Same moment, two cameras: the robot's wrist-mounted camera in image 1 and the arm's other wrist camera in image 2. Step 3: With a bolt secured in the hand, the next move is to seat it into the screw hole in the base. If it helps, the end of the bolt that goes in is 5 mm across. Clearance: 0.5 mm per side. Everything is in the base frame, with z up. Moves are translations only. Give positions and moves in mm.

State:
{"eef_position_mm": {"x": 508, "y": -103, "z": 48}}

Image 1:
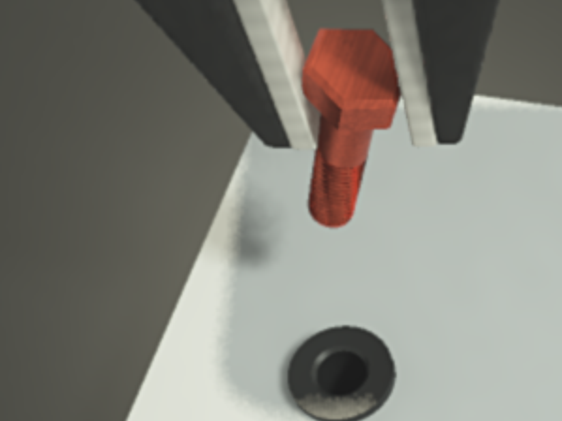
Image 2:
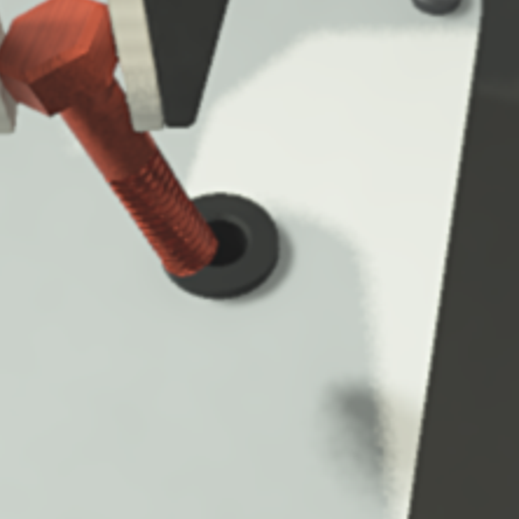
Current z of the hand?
48 mm
